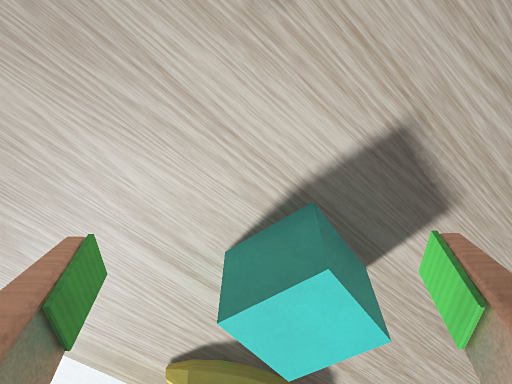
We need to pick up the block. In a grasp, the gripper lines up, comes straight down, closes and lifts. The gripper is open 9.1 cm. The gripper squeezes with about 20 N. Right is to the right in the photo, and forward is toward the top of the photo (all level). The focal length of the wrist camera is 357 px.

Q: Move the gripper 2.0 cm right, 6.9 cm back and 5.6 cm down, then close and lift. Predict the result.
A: It's held firmly, and lifts cleanly.
